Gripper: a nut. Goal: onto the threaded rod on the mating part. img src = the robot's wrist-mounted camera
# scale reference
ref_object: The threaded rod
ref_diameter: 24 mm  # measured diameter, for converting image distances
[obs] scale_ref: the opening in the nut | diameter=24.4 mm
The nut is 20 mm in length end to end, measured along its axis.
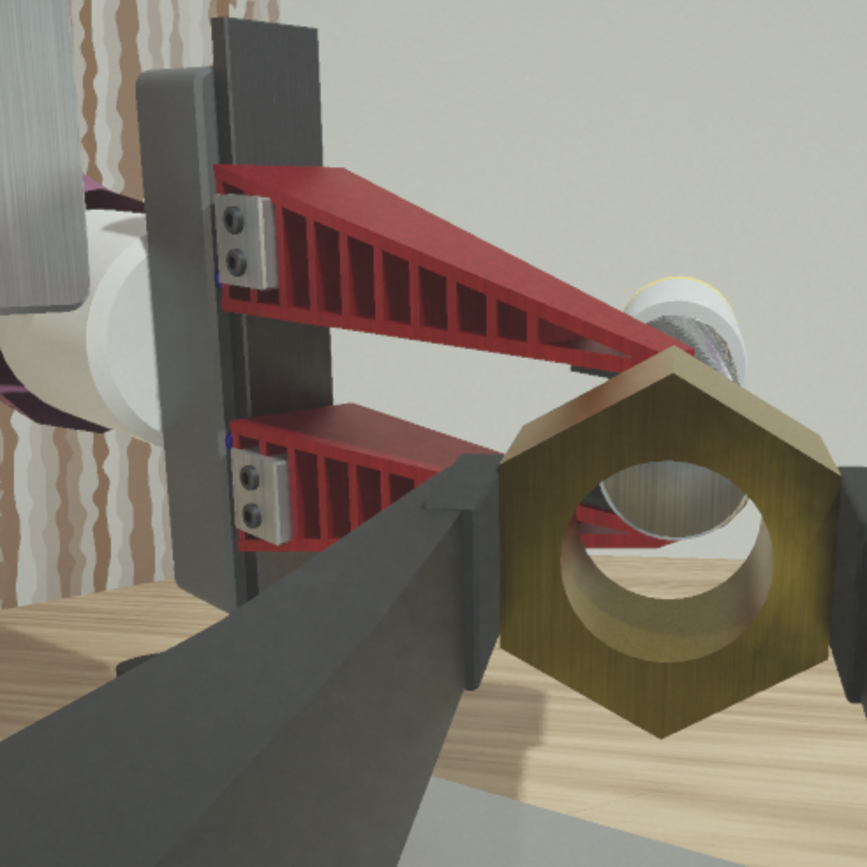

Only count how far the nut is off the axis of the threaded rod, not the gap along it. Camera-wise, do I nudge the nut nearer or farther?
nearer
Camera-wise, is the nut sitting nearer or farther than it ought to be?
farther
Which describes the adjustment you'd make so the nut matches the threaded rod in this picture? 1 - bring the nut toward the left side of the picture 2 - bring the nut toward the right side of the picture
2
